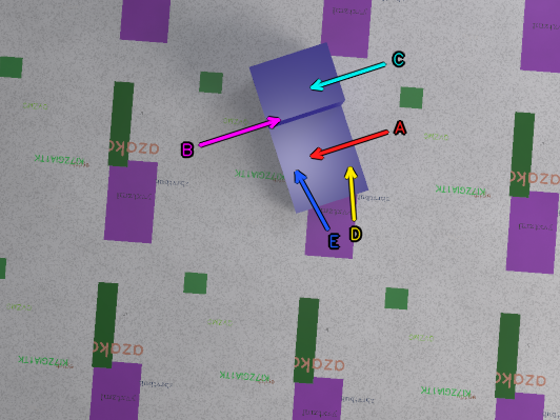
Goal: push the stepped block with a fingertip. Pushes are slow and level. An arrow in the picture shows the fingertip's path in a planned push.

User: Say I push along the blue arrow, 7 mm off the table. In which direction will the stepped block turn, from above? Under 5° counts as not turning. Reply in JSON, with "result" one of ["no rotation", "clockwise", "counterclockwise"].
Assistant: {"result": "clockwise"}
